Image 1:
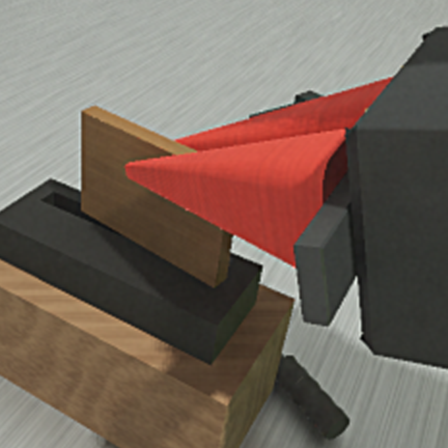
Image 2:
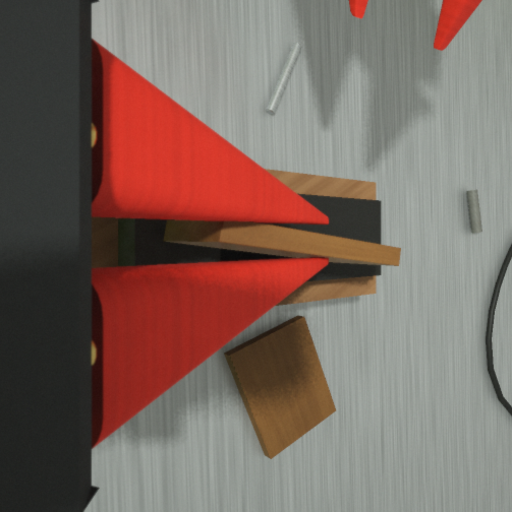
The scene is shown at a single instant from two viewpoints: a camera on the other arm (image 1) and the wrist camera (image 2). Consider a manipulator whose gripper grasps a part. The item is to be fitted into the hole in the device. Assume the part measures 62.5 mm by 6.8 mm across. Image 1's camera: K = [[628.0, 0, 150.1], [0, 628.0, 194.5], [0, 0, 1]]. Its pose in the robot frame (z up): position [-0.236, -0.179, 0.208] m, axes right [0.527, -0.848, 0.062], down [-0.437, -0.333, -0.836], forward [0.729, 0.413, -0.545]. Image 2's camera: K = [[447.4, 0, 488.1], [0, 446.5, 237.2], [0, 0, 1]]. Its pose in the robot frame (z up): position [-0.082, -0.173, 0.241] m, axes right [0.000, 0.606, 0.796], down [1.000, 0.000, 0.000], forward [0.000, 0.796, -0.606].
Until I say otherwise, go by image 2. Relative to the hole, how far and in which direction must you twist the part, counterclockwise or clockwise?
Twist it 9° counterclockwise.
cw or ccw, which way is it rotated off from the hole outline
cw
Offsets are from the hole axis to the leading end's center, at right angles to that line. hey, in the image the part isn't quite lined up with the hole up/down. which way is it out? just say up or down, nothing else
up
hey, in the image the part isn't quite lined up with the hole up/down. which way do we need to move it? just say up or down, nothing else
down
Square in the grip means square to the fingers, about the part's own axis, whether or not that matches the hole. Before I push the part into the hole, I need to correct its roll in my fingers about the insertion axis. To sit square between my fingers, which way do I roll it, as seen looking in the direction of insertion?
Counterclockwise
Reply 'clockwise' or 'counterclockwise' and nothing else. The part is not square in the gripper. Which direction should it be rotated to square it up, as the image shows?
counterclockwise
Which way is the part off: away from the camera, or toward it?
toward
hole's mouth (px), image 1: [113, 224]
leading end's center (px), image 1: [148, 242]
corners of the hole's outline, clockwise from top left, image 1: [40, 200], [53, 191], [192, 250], [181, 261]
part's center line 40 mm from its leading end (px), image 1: [156, 143]
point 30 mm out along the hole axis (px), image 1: [115, 154]
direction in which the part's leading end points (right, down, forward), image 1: [-0.06, 0.84, 0.55]
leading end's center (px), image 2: [262, 244]
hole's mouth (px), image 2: [304, 254]
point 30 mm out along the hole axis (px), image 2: [348, 256]
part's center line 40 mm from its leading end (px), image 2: [323, 245]
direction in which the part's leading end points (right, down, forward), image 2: [-0.80, 0.00, 0.61]
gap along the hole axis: 2 mm
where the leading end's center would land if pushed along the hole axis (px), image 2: [259, 244]
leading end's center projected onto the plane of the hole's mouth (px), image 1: [148, 247]
